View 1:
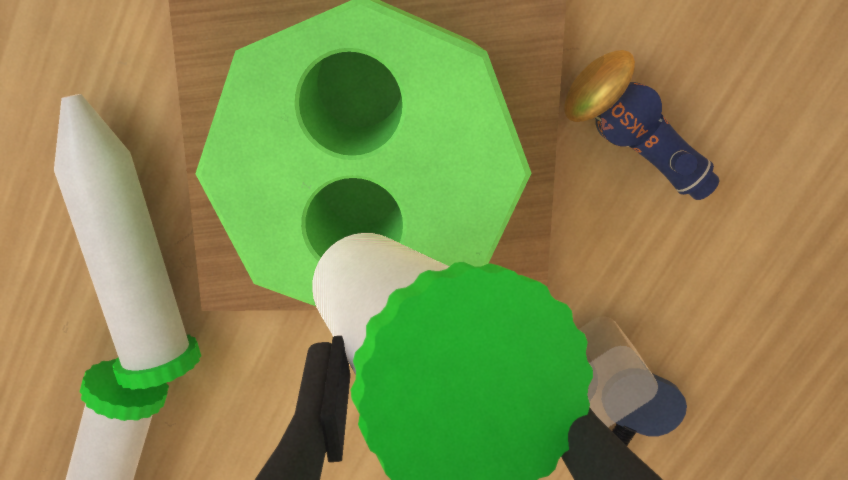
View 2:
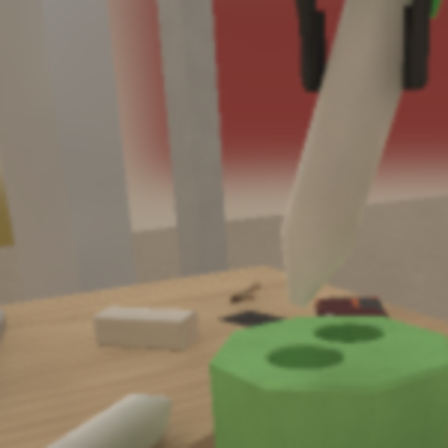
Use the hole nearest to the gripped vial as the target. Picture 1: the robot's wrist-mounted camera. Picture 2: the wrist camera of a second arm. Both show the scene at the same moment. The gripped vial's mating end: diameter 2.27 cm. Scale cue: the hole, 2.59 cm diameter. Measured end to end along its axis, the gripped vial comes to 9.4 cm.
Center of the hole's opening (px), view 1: (354, 226)
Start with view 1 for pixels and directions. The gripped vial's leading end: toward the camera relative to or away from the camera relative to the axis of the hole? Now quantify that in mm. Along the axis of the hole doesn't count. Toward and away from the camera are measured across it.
5.3 mm away
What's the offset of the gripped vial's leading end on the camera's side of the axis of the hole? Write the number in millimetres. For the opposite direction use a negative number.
-5.3
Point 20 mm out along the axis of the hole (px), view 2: (304, 296)
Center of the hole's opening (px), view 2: (306, 355)
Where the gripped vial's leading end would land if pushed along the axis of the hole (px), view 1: (355, 245)
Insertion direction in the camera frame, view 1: [-0.03, -0.33, 0.94]
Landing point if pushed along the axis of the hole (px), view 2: (298, 360)
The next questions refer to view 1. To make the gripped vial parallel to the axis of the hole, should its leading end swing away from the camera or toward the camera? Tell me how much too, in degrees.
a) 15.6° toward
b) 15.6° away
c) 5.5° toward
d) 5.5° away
a
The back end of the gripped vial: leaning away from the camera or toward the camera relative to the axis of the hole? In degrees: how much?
15.6° toward
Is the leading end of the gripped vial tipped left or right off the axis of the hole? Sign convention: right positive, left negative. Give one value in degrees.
-10.3
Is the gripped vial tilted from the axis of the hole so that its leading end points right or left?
Left
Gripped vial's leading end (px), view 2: (297, 304)
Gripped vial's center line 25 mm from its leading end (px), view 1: (369, 288)
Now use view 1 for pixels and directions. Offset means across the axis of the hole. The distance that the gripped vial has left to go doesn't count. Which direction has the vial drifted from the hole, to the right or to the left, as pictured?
It has drifted to the right.
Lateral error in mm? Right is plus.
1.3 mm
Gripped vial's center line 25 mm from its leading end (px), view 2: (320, 226)
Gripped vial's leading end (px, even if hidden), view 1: (350, 271)
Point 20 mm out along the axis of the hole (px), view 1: (348, 252)
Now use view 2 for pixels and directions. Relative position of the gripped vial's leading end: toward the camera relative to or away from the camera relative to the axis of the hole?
Toward
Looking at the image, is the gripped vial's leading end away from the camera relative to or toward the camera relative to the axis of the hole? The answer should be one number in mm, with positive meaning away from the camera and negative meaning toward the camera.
-4.7
